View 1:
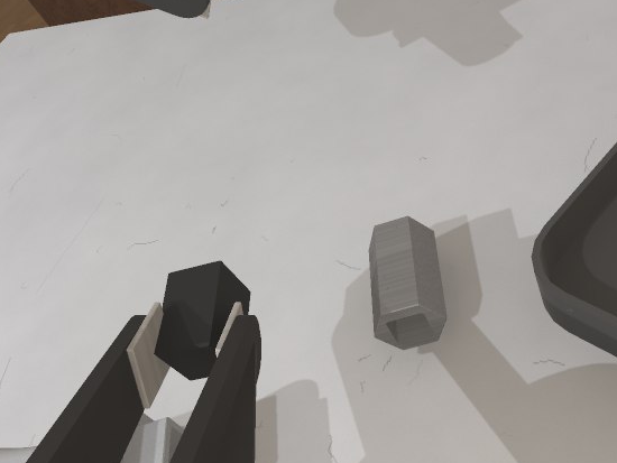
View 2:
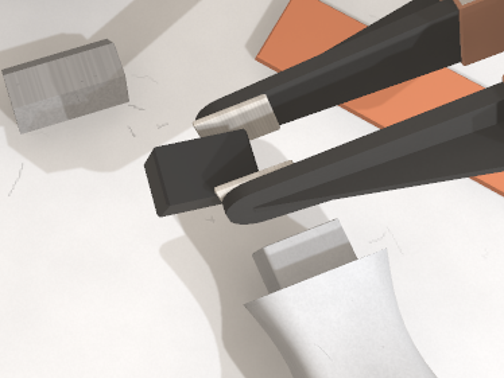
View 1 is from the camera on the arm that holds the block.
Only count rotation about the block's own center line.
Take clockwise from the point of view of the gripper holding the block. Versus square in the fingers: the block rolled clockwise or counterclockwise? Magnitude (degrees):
counterclockwise, 17°
